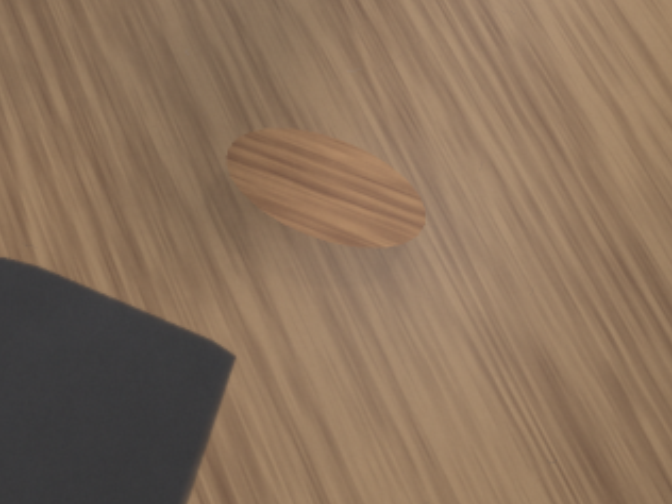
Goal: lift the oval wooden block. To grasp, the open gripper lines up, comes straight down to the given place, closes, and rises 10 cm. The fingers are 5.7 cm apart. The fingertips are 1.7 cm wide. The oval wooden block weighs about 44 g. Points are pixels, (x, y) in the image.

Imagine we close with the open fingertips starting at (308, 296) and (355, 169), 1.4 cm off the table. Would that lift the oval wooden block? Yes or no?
No
